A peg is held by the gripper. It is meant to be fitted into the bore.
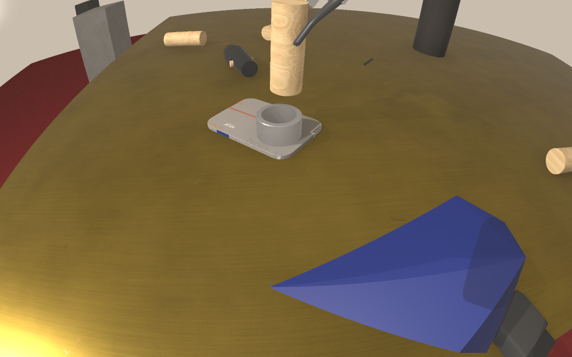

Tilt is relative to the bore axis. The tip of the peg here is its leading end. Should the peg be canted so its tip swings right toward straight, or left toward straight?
Right

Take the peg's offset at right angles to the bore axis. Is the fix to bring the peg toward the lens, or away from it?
Toward the lens, 24.4 mm.

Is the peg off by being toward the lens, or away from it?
Away from the lens, 24.4 mm.

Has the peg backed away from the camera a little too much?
Yes

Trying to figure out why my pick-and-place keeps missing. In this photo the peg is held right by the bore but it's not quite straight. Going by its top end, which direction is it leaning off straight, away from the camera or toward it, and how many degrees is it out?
Toward the camera, 3°

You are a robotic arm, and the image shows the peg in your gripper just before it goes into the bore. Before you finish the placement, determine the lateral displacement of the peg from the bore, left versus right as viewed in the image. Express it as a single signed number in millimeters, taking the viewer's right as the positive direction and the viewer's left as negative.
+5.5 mm

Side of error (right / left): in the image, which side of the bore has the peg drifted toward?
Right
